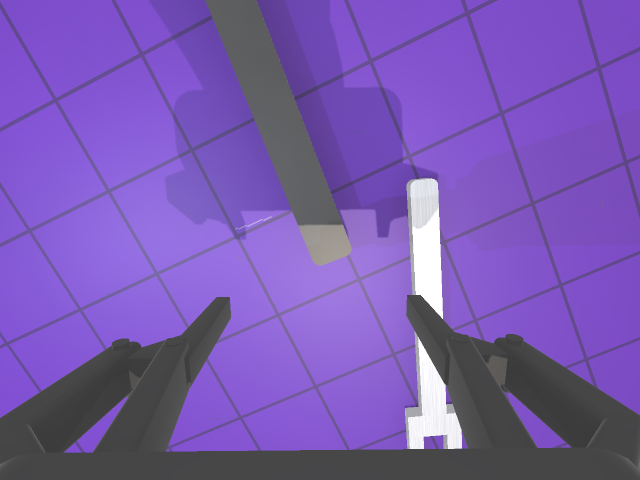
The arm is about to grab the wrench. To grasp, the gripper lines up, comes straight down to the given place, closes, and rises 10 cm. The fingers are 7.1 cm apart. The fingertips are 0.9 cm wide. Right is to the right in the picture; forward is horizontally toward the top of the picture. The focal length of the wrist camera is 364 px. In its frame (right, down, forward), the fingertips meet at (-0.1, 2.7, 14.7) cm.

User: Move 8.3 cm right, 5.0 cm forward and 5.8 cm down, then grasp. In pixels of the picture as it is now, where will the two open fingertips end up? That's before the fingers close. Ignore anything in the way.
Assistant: (408, 176) and (542, 174)

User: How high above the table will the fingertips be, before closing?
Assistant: 0.8 cm

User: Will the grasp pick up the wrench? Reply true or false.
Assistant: false

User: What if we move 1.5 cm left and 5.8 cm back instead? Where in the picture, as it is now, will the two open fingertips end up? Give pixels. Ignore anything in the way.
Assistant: (202, 432) and (364, 431)

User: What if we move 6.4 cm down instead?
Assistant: (257, 264) and (380, 262)

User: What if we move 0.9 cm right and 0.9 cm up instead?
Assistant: (249, 317) and (436, 314)
